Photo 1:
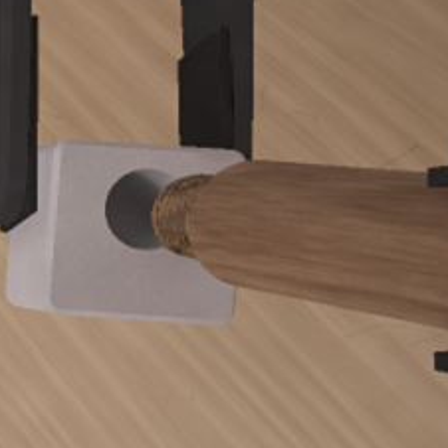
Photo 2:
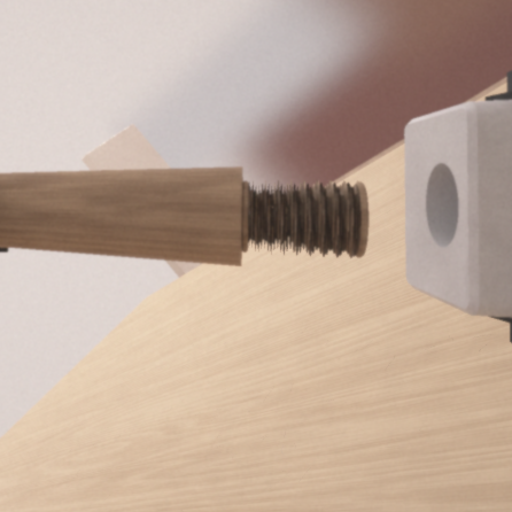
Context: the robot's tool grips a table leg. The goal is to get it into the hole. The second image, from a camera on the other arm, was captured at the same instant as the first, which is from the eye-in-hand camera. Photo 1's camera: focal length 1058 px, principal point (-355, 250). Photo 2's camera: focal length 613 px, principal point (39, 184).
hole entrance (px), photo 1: (146, 209)
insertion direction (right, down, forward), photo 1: [0.05, -0.01, 1.00]
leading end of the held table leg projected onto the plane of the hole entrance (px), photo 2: (438, 220)
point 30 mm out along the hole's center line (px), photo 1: (221, 204)
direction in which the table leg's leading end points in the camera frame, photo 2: [0.94, 0.01, -0.33]
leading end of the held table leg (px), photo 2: (362, 219)
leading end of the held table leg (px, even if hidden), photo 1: (193, 215)
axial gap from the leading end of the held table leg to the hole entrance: 13.6 mm
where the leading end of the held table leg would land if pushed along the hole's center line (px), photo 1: (161, 217)
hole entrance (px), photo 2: (441, 205)
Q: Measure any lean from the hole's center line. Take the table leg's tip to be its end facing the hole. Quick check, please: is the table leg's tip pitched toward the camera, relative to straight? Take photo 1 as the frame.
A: No
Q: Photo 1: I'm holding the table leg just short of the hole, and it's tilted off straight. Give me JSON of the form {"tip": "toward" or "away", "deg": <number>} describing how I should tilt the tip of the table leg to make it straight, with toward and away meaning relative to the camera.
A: {"tip": "toward", "deg": 2}
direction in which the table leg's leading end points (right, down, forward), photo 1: [0.07, -0.09, 0.99]
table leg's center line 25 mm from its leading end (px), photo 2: (232, 216)
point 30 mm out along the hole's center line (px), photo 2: (276, 205)
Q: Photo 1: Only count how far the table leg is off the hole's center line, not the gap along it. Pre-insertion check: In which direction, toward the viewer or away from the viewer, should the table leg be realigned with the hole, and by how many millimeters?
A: Toward the viewer, 2.8 mm
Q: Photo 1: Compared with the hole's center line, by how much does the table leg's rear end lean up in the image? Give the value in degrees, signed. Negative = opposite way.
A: -5
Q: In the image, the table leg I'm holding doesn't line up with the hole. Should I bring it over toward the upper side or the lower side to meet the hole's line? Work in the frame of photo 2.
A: upper
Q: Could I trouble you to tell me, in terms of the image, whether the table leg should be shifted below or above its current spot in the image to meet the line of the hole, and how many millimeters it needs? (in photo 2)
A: Above, 2.9 mm
